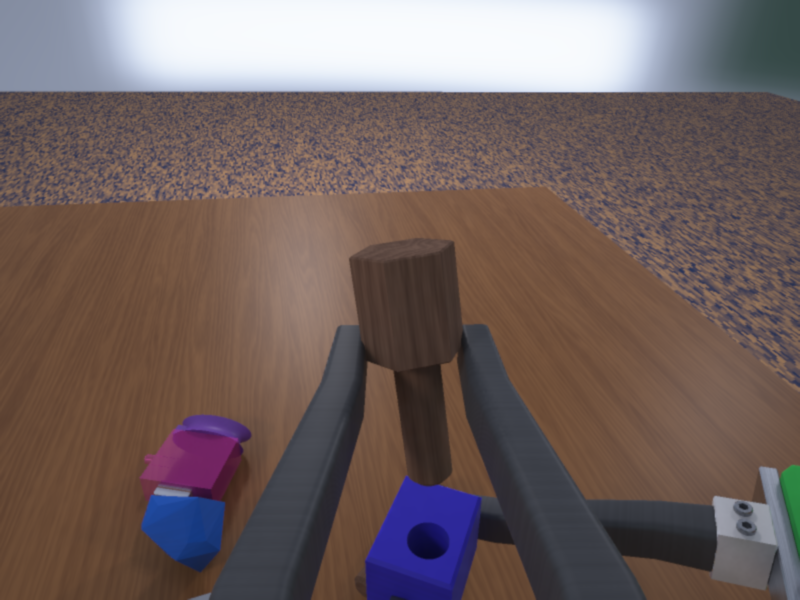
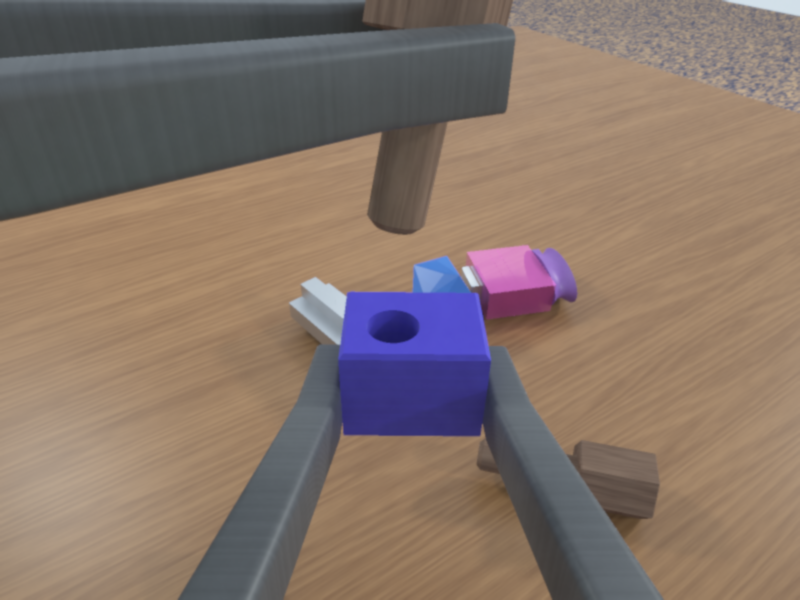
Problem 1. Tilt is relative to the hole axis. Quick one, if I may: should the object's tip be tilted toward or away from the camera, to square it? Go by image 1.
Away
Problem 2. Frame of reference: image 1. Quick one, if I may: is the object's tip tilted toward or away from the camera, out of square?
Toward
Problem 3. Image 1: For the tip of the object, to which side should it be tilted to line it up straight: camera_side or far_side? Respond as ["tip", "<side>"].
["tip", "far_side"]
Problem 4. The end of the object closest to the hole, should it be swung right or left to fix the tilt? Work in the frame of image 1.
It should be swung left.
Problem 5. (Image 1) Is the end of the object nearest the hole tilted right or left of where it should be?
right
